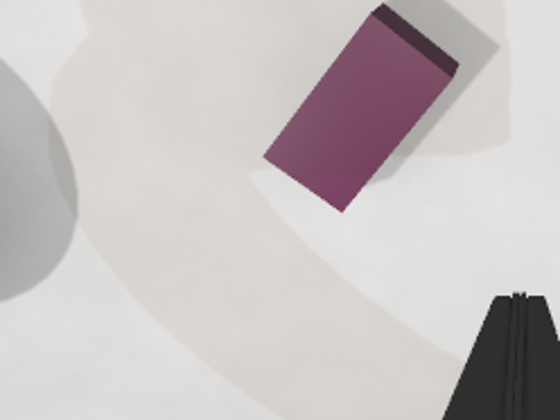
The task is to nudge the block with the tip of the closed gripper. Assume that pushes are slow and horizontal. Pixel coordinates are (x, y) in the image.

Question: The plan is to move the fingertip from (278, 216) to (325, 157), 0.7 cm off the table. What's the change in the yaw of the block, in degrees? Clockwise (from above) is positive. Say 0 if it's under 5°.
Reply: 0
